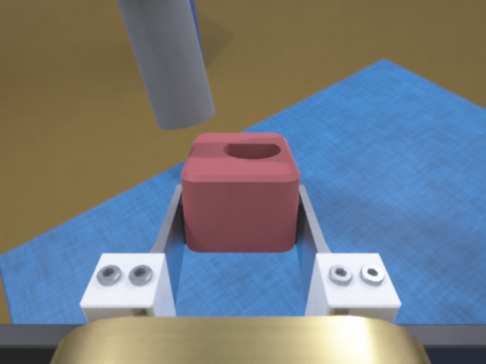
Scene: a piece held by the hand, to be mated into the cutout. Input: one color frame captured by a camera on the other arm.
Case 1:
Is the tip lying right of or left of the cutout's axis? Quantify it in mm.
left, 25 mm

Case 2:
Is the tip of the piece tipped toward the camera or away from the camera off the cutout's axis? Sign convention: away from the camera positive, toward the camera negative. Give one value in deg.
+3

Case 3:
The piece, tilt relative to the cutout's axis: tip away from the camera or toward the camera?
away

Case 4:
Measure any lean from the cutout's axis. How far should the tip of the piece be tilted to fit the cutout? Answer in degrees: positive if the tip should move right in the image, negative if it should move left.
-11°
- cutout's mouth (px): (251, 149)
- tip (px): (186, 118)
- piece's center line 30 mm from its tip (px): (162, 34)
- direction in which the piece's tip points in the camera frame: [0.19, 0.86, 0.47]
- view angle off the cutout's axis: 71°
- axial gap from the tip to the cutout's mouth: 12 mm
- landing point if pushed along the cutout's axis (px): (188, 148)
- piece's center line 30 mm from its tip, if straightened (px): (180, 31)
